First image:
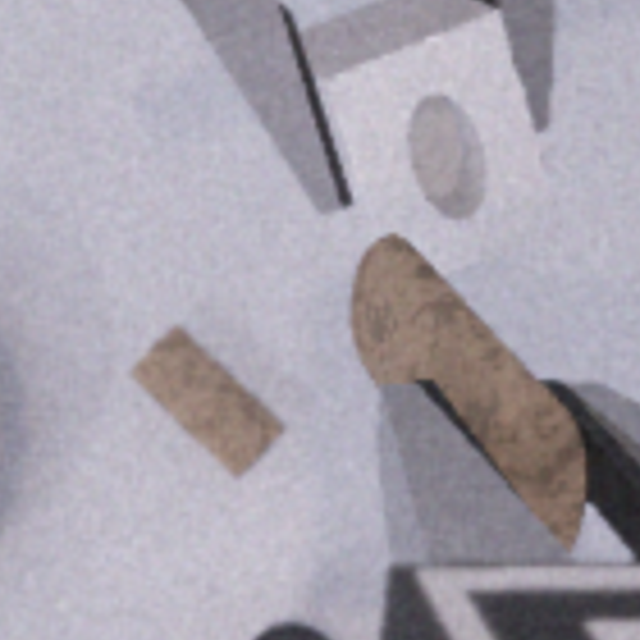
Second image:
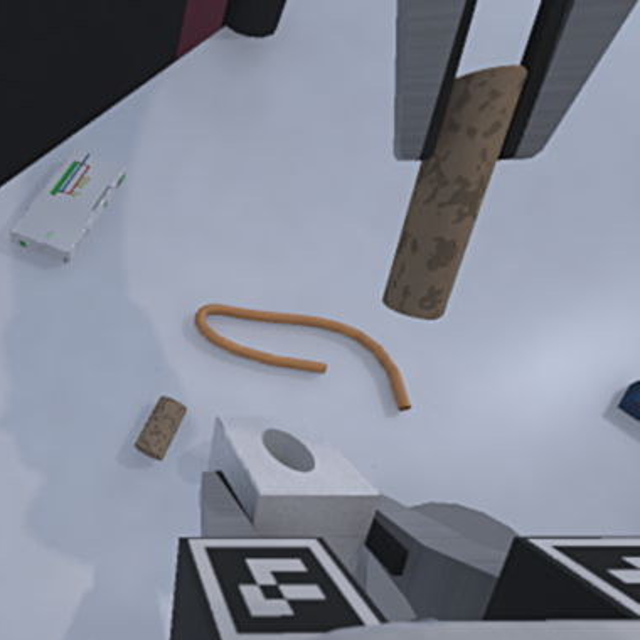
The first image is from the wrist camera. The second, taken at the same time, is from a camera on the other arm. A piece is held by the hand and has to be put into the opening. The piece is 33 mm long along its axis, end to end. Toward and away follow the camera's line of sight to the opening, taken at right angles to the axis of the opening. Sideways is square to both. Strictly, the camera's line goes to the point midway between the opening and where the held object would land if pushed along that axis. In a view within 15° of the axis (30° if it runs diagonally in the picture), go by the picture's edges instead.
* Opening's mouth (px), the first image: (447, 158)
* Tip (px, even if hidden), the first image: (389, 309)
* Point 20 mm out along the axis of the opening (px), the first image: (517, 214)
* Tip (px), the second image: (410, 309)
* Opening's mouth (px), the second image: (287, 448)
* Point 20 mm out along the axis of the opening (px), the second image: (308, 352)
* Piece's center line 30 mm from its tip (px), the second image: (474, 104)
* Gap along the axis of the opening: 27.8 mm
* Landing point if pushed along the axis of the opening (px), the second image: (366, 447)
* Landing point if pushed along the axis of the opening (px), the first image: (316, 214)
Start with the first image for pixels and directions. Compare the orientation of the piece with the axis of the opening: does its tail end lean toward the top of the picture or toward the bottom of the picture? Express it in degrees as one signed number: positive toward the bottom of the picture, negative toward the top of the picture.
0
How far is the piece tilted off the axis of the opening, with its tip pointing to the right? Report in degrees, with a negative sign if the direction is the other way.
0
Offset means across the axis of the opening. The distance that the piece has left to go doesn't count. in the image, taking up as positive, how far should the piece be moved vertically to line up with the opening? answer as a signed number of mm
+7.0 mm
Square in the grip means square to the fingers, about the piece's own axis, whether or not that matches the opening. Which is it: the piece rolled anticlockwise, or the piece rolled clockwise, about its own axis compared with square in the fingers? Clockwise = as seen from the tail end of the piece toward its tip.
Anticlockwise
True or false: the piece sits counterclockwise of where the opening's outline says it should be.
False.
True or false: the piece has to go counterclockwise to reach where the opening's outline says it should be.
True.
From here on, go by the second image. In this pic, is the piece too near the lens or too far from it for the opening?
Too far
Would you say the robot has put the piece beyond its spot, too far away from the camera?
Yes
